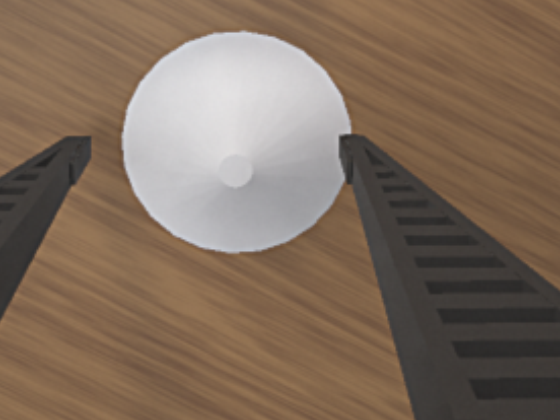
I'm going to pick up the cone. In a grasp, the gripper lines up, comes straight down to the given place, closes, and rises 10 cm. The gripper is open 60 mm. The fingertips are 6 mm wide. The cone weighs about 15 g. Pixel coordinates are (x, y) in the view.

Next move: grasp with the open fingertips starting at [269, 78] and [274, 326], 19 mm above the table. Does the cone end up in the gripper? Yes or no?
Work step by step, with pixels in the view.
Way in: clear.
Between the pads: nothing. They close 4 mm short of it.
Answer: No
